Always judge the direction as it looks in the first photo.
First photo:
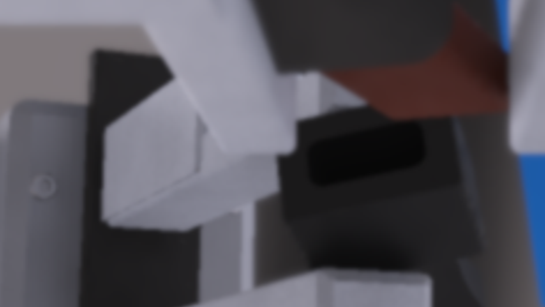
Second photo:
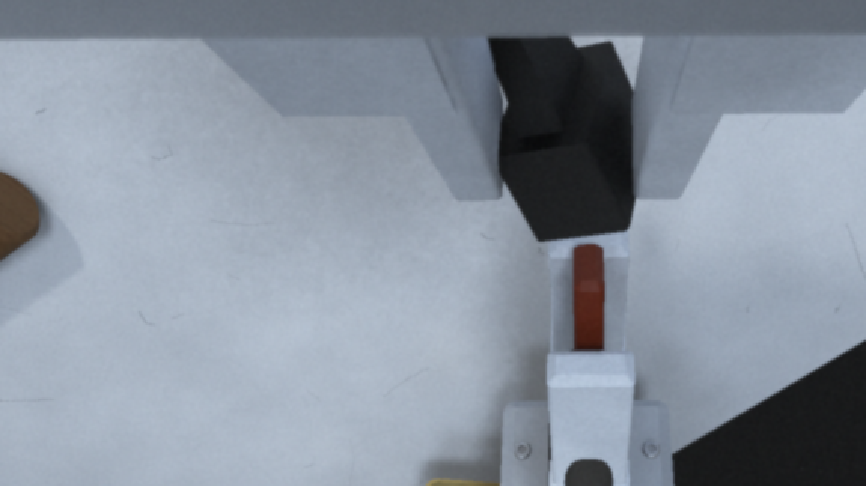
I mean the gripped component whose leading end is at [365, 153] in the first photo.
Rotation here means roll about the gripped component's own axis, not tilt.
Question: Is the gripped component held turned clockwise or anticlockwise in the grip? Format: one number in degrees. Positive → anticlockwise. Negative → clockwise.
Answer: 12

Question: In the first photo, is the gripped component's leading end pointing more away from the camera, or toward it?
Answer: toward

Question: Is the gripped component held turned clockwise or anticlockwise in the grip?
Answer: anticlockwise
